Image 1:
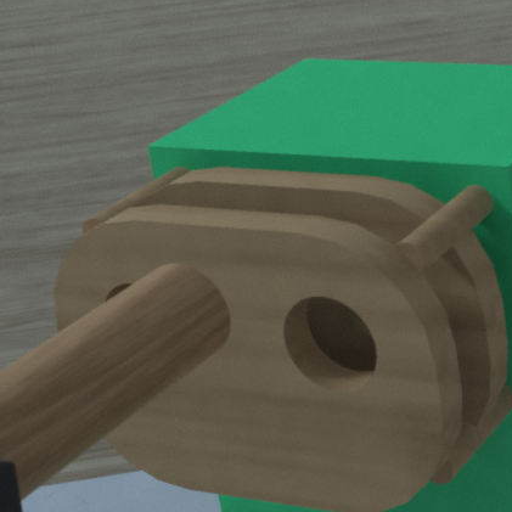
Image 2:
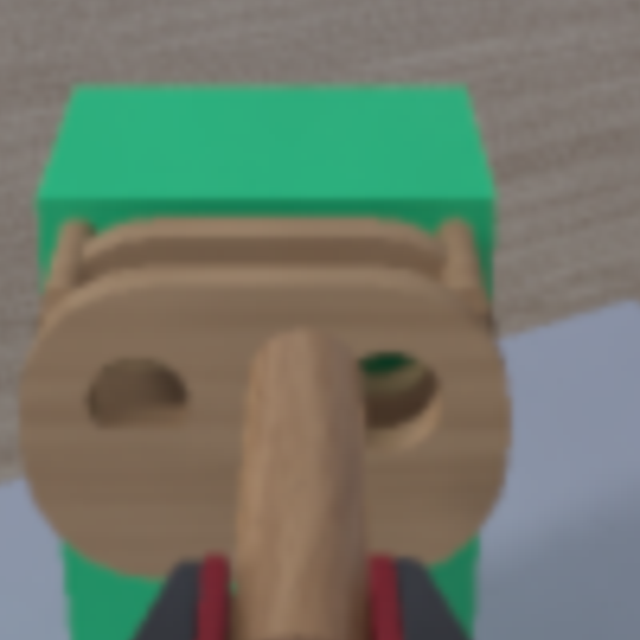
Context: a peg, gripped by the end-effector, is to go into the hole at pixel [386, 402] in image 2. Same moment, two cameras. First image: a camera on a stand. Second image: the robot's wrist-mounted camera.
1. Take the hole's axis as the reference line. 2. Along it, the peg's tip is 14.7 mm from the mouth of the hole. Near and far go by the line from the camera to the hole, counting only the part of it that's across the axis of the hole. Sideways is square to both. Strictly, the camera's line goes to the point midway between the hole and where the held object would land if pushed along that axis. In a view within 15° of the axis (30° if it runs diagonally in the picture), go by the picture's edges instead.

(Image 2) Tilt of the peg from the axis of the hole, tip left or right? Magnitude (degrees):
right, 1°
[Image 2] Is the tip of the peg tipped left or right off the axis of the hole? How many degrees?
right, 1°
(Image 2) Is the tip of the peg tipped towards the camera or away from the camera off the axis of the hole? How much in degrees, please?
0°
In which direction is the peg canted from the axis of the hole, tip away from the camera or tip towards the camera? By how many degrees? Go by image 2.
0°
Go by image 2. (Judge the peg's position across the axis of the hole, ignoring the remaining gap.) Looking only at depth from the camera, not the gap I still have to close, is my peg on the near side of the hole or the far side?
It's on the near side.
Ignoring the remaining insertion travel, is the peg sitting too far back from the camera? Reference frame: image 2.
No.
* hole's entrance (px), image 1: [329, 344]
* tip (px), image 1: [187, 309]
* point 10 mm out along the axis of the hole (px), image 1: [290, 379]
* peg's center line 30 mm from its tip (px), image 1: [22, 426]
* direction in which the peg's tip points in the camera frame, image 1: [0.37, -0.37, 0.85]
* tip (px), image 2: [305, 380]
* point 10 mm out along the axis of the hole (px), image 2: [390, 443]
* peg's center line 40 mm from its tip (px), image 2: [300, 582]
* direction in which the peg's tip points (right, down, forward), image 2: [-0.03, -0.38, 0.92]
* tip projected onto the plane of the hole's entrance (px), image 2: [304, 322]
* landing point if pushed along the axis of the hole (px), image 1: [252, 263]
